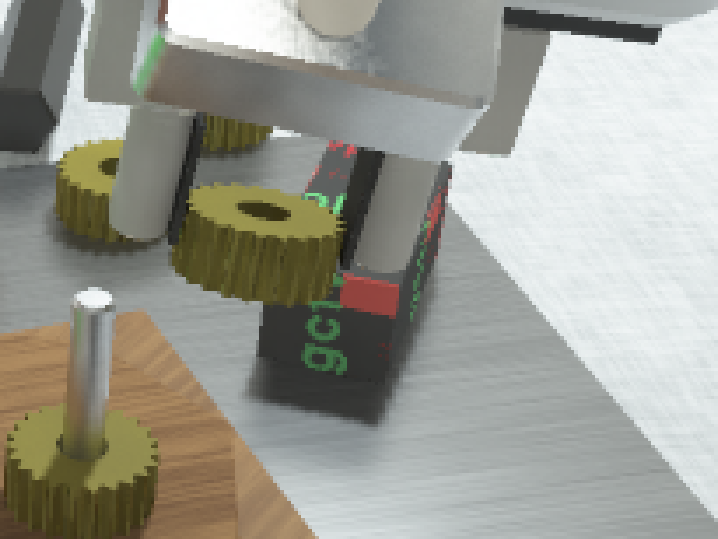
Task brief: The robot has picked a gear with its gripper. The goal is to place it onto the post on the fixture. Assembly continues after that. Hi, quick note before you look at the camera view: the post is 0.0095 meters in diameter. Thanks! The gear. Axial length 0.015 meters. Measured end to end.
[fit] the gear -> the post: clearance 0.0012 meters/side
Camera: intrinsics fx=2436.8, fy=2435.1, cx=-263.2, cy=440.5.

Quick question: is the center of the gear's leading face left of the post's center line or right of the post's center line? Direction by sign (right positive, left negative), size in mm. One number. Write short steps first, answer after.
Leading end at (249, 275), post at (94, 298)
Gap along the axis ≈ 8.1 mm
Pushed straight on, it lands at (245, 306)
Its miss has a component of 151.2 px right
Scale that way ≈ 4.66 px/mm
Offset = 151.2 / 4.66 = 32.4 mm
So: 32.4
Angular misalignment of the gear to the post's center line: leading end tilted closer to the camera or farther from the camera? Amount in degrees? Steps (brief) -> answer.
If it were straight, the gear would be seen about 58° from end-on
It's seen about 71° from end-on
Its top leans 71 - 58 = 13° farther from the camera, so its leading end points closer to the camera
So: closer, 13 degrees
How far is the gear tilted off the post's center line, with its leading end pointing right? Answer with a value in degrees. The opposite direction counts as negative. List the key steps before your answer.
Leading end at (249, 275)
10 mm back along its center line: (259, 231)
If it were straight, that would be at (254, 235)
The difference has a component of 4.3 px right
At about 4.79 px/mm, that's 4.3 / 4.79 = 0.9 mm
Its top leans asin(0.9 / 10) = 5° that way, so its leading end points left
So: -5
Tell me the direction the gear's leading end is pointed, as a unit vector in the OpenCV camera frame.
[-0.11, 0.90, 0.42]
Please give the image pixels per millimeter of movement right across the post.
4.6
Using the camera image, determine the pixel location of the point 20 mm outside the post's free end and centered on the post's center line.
(101, 219)
